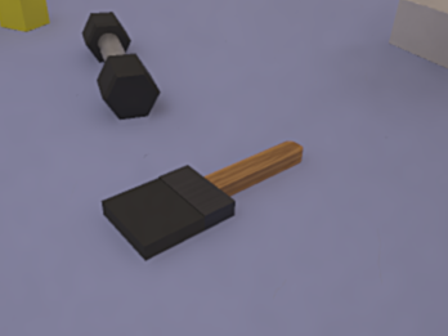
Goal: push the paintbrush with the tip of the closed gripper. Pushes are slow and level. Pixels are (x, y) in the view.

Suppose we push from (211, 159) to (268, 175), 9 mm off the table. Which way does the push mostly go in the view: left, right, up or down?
right

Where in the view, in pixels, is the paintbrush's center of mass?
(202, 193)

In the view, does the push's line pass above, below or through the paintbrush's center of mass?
Above it

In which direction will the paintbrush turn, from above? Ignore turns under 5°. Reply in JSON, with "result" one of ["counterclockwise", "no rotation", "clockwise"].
{"result": "clockwise"}
